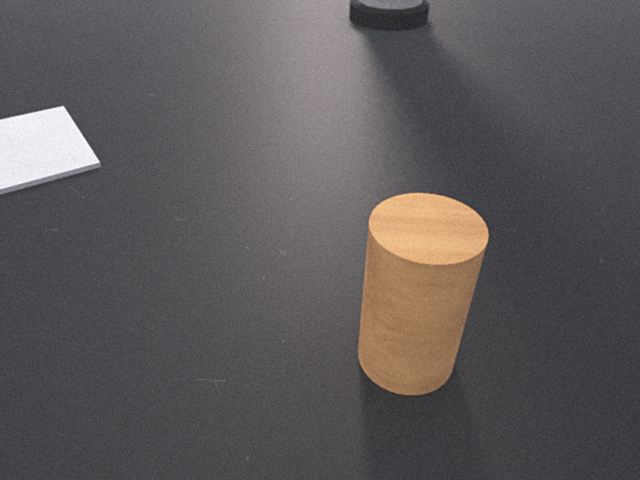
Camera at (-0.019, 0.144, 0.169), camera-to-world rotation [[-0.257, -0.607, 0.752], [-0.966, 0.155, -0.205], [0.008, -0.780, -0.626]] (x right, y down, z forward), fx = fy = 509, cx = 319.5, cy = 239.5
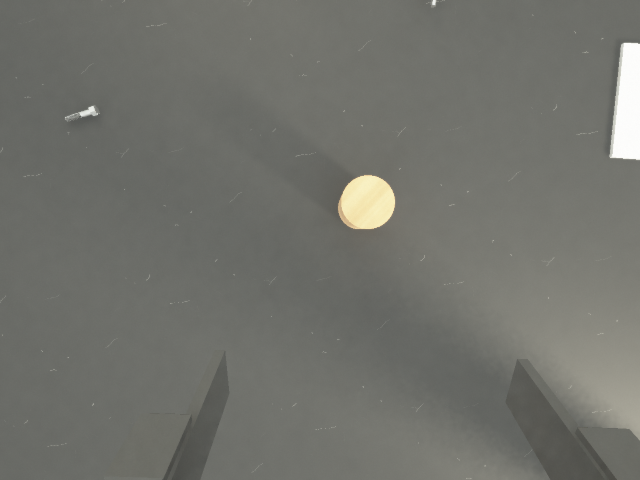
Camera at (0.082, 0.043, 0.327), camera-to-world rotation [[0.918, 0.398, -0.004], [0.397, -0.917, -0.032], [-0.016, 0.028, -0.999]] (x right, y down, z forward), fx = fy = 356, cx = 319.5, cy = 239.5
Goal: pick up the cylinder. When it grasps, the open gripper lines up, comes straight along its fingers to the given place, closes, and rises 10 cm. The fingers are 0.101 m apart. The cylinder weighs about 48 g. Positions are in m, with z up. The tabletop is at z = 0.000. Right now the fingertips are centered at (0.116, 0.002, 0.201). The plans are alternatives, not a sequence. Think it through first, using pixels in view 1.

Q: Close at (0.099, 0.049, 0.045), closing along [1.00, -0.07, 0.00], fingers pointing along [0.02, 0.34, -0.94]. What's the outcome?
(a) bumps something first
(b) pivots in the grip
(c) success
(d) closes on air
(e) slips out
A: Open fingertips: (436, 192) and (565, 383)
Their height above the table: 0.045 m
Way in: clear.
The fingers overlap it by 0.008 m from their tips.
They meet a corner or a slope.
That's too steep for friction to hold.
Answer: e

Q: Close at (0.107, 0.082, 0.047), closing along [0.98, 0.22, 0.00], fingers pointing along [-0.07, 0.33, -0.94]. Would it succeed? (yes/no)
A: Open fingertips: (328, 194) and (492, 366)
Their height above the table: 0.047 m
Way in: clear.
The fingers overlap it by 0.025 m from their tips.
Width at the pads: 0.039 m
Once gripped, the pads press on it head-on.
Weight: about 48 g
Center of mass: (415, 297)
The pads can hold that.
Answer: yes
